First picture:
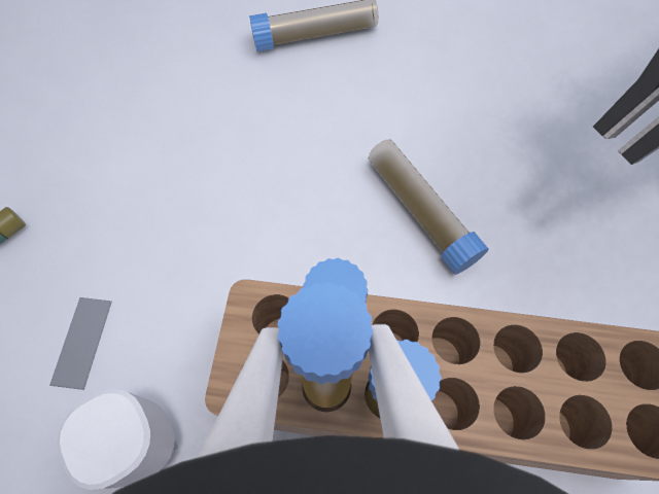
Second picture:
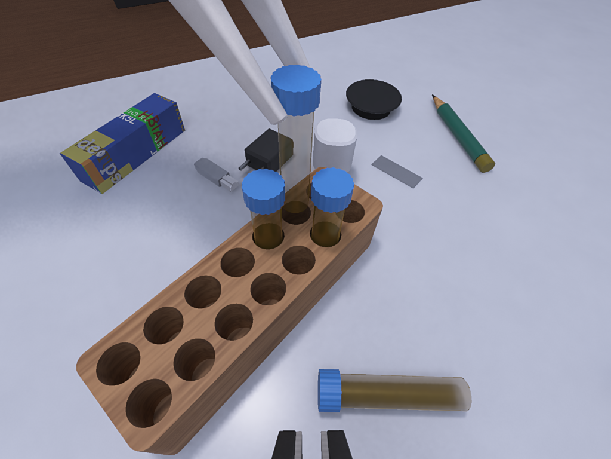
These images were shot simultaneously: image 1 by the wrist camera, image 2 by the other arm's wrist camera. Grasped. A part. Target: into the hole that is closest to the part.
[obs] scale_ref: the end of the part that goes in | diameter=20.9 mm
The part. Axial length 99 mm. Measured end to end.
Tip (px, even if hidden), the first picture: [326, 384]
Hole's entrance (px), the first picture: [326, 385]
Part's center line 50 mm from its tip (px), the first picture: [326, 362]
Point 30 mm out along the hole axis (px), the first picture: [325, 375]
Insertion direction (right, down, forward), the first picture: [0.01, 0.41, 0.91]
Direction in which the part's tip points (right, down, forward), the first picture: [0.00, 0.41, 0.91]
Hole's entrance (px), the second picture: [295, 212]
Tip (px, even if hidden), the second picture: [294, 203]
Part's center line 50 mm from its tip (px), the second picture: [295, 152]
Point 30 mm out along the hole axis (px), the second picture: [296, 185]
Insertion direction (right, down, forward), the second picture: [-0.03, 0.59, 0.81]
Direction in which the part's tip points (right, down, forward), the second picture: [-0.03, 0.58, 0.81]
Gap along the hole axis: 11.0 mm
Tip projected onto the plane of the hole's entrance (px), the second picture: [294, 212]
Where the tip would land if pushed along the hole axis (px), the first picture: [326, 387]
